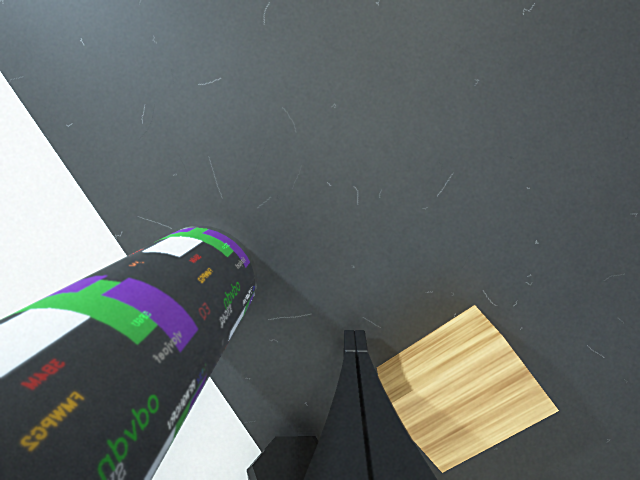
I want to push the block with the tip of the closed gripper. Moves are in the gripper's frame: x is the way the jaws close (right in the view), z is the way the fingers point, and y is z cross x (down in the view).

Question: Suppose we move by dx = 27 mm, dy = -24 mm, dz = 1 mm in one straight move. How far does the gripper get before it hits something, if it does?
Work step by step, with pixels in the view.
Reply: Path of the gripper's tip: [353, 347] to [410, 305]
Height above the table: 6 mm to 6 mm
Nothing is in the way.
Answer: All the way
